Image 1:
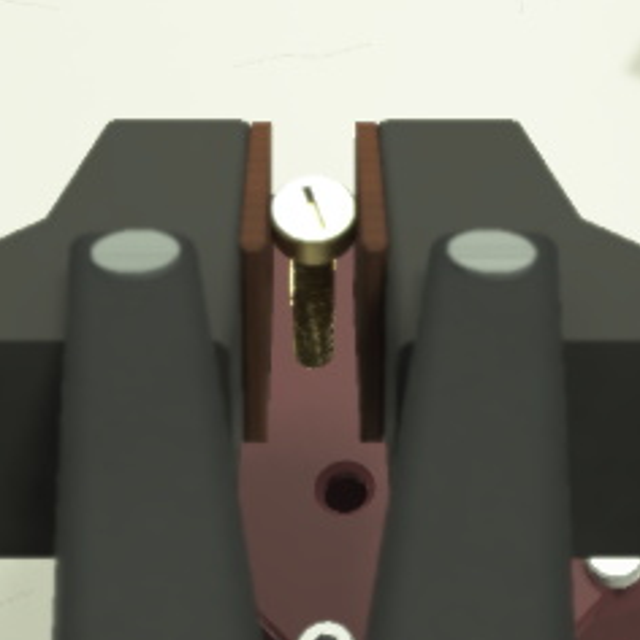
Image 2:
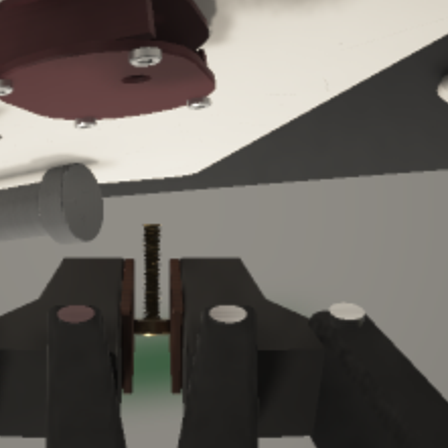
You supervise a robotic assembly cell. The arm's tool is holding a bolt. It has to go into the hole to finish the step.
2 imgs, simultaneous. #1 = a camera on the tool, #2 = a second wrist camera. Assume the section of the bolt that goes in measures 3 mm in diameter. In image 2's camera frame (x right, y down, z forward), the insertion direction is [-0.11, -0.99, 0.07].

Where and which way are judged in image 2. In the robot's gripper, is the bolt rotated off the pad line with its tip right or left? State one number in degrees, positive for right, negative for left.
0
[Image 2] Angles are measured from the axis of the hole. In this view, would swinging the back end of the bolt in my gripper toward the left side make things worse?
Yes
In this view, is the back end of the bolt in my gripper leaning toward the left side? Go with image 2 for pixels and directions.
Yes
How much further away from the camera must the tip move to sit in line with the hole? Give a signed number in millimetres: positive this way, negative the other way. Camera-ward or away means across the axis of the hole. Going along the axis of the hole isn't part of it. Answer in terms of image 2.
2.8
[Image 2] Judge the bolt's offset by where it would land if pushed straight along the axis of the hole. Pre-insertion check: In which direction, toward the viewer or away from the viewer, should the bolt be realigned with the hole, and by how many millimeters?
Away from the viewer, 2.8 mm
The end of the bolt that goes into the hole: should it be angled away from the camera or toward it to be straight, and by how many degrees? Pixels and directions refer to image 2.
Toward the camera, 2°
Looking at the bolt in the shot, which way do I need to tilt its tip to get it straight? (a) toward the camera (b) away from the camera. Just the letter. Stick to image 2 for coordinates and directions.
a
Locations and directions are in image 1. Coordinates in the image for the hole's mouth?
[344, 487]
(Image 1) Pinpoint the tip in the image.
[313, 351]
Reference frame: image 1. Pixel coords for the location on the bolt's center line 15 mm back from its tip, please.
[313, 226]
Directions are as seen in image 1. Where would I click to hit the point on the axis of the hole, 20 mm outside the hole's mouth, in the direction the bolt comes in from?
[318, 350]
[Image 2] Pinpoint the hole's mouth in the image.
[136, 79]
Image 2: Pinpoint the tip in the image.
[152, 224]
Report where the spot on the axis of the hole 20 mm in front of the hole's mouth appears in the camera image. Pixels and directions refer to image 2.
[149, 200]
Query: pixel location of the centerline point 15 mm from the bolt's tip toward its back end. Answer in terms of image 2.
[152, 321]
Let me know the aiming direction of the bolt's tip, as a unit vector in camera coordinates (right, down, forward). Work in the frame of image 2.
[0.00, -0.99, 0.11]
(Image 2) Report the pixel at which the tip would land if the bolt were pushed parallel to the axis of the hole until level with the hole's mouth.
[135, 74]
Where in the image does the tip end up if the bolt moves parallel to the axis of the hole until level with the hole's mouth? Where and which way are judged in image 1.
[345, 518]
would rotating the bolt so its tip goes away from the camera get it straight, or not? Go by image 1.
no
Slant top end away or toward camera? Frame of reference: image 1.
away
